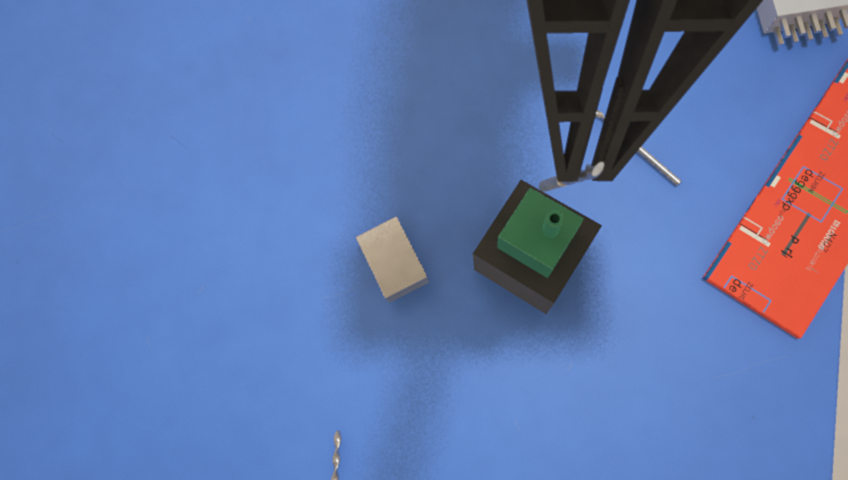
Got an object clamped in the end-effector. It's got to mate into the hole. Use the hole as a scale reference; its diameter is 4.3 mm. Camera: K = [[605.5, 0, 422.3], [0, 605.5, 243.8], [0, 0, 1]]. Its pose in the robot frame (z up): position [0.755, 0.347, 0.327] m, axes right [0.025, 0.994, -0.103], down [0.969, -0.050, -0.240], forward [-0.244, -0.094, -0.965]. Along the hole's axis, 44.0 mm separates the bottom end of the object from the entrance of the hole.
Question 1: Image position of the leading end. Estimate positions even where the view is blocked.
(544, 185)

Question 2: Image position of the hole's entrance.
(554, 218)

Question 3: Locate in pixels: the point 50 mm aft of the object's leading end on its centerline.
(581, 174)

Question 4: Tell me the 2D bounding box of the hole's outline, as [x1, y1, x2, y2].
[549, 213, 560, 223]

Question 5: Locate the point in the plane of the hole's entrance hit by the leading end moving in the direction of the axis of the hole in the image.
(534, 220)

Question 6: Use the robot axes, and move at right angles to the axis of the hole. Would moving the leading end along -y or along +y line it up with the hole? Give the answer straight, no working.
+y

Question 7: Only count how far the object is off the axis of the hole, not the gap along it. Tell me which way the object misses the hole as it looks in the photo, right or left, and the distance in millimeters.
Left, 7.6 millimeters

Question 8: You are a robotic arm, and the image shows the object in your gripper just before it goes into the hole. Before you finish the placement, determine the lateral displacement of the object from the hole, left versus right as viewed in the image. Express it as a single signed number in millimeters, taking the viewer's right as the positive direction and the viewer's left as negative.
-7.6 mm

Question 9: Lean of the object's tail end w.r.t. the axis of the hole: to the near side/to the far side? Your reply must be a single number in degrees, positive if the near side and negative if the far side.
13.2

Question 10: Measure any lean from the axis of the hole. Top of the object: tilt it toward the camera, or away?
Away

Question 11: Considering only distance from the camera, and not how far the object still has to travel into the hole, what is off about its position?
It is too close to the camera

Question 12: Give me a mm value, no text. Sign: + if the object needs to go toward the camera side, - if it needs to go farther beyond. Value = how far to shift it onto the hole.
-3.6

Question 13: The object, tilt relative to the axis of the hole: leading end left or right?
left

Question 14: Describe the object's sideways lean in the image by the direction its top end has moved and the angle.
Right, 10.7°

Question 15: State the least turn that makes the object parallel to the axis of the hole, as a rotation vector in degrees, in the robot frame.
[5, -16, 0]

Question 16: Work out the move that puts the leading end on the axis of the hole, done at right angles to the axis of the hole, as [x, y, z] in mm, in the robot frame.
[-0.6, 8.4, 0.0]

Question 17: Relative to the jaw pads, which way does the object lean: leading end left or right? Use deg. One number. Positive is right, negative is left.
0.0

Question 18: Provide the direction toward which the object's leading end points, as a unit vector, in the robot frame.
[-0.28, -0.09, -0.96]
